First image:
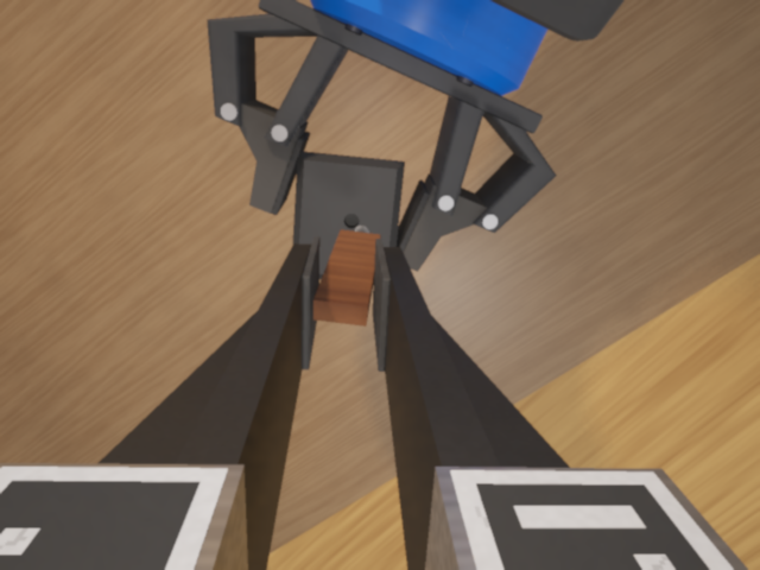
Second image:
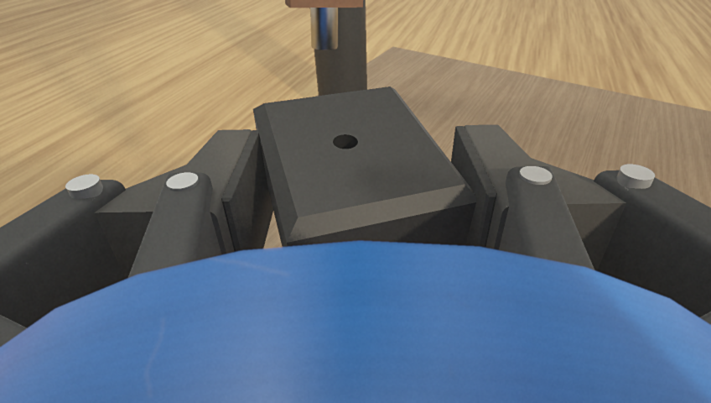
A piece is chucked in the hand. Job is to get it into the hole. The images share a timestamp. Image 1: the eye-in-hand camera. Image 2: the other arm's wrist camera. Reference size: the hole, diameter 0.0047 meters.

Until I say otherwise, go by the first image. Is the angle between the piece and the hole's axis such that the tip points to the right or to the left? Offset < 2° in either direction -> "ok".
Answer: right

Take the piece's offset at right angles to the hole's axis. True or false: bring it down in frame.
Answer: False

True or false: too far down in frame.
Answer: True

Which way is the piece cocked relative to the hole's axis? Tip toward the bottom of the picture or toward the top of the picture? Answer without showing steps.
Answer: up

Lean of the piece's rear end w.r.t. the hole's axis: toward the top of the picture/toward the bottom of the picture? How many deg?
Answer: 11° down
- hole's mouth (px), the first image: (351, 221)
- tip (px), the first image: (361, 232)
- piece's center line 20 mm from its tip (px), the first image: (354, 259)
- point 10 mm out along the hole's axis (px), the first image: (350, 225)
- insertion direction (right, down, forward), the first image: [-0.03, -0.25, 0.97]
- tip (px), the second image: (324, 47)
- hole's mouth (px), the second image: (345, 141)
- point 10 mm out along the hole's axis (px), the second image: (345, 92)
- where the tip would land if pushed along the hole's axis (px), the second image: (327, 142)
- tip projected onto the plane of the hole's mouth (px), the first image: (362, 223)

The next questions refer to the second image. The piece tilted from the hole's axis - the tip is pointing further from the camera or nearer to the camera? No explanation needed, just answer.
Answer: nearer

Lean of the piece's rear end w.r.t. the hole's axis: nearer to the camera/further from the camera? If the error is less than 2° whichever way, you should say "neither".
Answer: further

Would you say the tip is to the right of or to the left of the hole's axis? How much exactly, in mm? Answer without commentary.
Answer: 3 mm left

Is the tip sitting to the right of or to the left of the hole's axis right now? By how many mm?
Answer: 3 mm left
